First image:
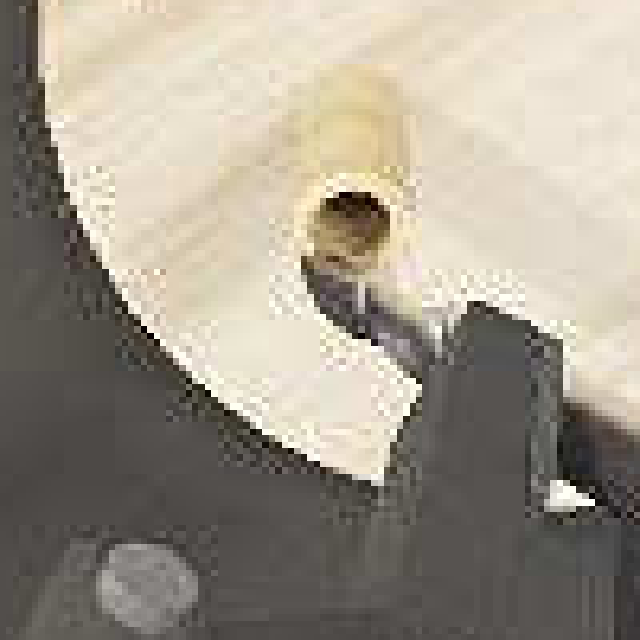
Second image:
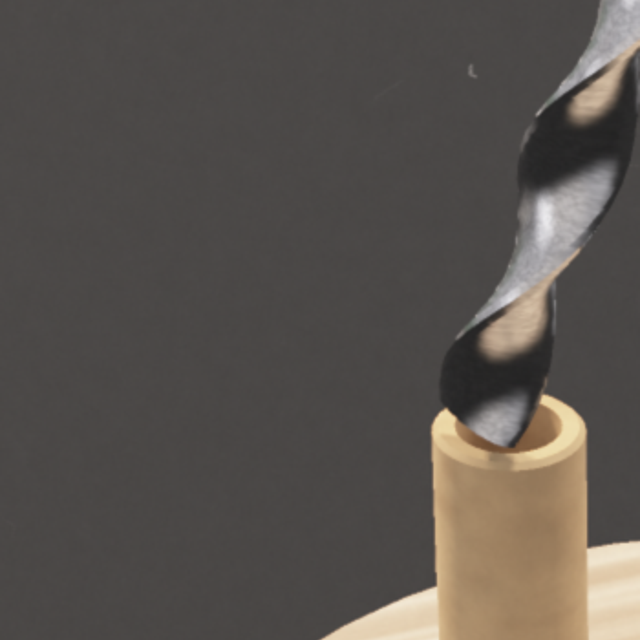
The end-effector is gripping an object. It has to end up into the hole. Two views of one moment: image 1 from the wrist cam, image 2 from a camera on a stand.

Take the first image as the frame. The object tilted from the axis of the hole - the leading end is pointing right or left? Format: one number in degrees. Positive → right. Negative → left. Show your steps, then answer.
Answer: Leading end at (334, 275)
50 mm back along its center line: (565, 420)
If it were straight, that would be at (324, 495)
The difference has a component of 239.7 px right
At about 15.63 px/mm, that's 239.7 / 15.63 = 15.3 mm
Its back end leans asin(15.3 / 50) = 18° that way, so its leading end points left
Answer: -18
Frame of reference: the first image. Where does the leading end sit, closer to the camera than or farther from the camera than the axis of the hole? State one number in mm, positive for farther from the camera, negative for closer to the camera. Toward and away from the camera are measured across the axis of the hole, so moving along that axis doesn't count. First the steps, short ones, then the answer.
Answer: The first image: leading end at (334, 275), hole at (351, 231)
The second image: leading end at (477, 419), hole at (508, 425)
Let g be the gap along the axis, d the offset away from the first image's camera, and s the offset to the right in the first image
s ≈ -1.3 mm
In the first image it looks 3.6 mm out along the axis: 0.26 g + 0.96 d + 0.01 s = 3.6
In the second image it looks 0.4 mm out along the axis: 0.85 g - 0.51 d - 0.12 s = 0.4
Solving: g = 2.2 mm, d = 3.2 mm
Answer: 3.2
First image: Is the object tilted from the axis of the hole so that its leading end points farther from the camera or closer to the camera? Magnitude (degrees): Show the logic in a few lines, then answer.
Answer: Leading end at (334, 275)
50 mm back along its center line: (565, 420)
If it were straight, that would be at (324, 495)
The difference has a component of 62.4 px closer to the camera
At about 14.86 px/mm, that's 62.4 / 14.86 = 4.2 mm
Its back end leans asin(4.2 / 50) = 5° that way, so its leading end points farther from the camera
Answer: farther, 5°
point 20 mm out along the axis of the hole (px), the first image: (350, 302)
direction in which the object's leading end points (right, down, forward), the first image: [-0.46, -0.08, 0.89]
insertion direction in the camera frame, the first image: [-0.16, -0.16, 0.97]
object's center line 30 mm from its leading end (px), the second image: (625, 17)
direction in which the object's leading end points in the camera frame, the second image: [-0.21, 0.87, 0.45]
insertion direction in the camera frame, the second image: [0.11, 0.90, 0.42]
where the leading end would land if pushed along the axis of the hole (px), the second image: (478, 447)
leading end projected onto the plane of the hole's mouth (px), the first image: (334, 268)
